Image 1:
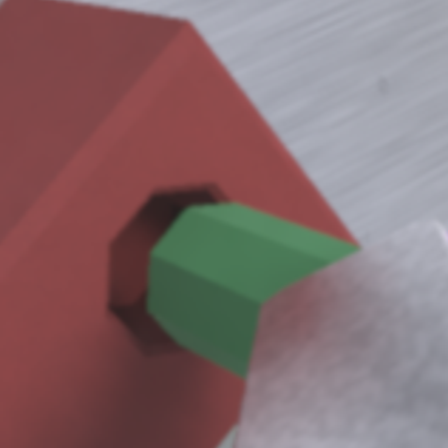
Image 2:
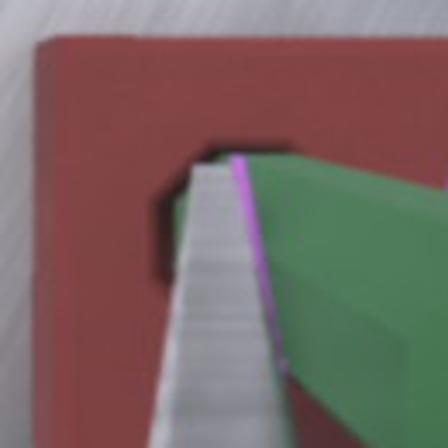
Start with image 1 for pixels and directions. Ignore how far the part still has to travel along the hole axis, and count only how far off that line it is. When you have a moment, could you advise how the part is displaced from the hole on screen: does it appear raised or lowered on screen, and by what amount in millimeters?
Raised, 0.9 mm

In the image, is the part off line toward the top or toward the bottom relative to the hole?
Toward the top

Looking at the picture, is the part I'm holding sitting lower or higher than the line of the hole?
higher
